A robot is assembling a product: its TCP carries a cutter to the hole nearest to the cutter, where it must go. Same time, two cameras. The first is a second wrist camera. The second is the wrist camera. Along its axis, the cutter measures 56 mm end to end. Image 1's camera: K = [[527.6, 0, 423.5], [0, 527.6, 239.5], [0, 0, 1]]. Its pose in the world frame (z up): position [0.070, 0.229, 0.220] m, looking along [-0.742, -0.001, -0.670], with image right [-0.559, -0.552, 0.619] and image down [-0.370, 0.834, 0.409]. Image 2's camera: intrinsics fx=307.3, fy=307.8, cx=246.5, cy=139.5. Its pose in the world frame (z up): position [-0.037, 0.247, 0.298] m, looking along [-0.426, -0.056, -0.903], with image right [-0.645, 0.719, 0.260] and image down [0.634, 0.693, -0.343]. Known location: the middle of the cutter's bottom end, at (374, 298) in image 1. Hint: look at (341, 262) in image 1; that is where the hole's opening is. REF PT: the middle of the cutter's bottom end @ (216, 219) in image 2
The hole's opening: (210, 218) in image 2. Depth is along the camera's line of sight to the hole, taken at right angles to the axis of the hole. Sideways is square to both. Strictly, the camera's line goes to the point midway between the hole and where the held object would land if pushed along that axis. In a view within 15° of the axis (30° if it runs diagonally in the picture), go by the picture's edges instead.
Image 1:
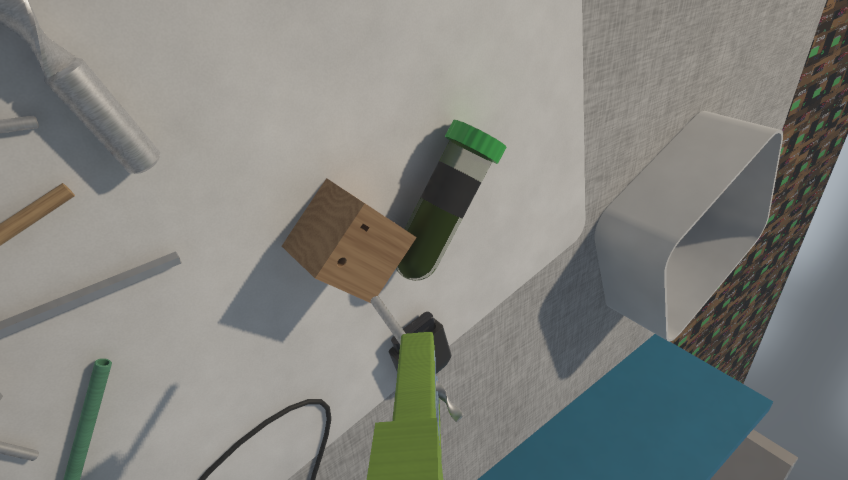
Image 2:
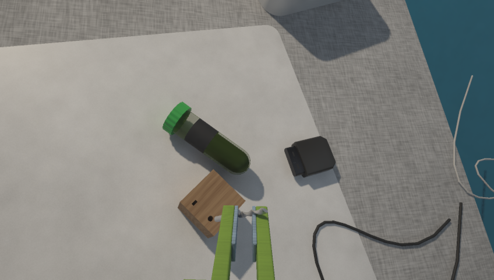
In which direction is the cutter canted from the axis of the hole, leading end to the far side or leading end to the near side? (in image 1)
near side
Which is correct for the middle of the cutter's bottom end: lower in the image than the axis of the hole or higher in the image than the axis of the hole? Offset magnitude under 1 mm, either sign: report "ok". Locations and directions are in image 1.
lower
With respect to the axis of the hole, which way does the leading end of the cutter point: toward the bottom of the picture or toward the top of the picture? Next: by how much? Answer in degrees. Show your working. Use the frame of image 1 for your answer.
Leading end at (374, 298)
50 mm back along its center line: (450, 405)
If it were straight, that would be at (459, 373)
The difference has a component of 31.8 px toward the bottom of the picture
At about 3.04 px/mm, that's 31.8 / 3.04 = 10.5 mm
Its back end leans asin(10.5 / 50) = 12° that way, so its leading end points toward the top of the picture
Answer: up, 12 degrees
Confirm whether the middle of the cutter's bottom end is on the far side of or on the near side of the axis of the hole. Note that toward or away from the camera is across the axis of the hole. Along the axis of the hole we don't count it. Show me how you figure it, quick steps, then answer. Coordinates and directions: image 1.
Leading end at (374, 298), hole at (341, 262)
Gap along the axis ≈ 30.5 mm
Pushed straight in, it lands at (334, 264)
Its miss has a component of 4.4 px to the near side
Scale that way ≈ 1.74 px/mm
Offset = 4.4 / 1.74 = 2.5 mm
Answer: near side
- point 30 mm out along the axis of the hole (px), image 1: (381, 295)
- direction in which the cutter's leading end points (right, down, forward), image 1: [-0.57, -0.68, 0.47]
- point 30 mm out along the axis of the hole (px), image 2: (217, 214)
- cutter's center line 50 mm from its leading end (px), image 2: (259, 211)
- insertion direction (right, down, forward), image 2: [-0.26, 0.34, 0.90]
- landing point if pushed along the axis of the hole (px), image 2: (209, 223)
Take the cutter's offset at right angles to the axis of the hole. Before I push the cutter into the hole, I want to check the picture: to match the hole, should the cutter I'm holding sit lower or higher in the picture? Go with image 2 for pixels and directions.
higher
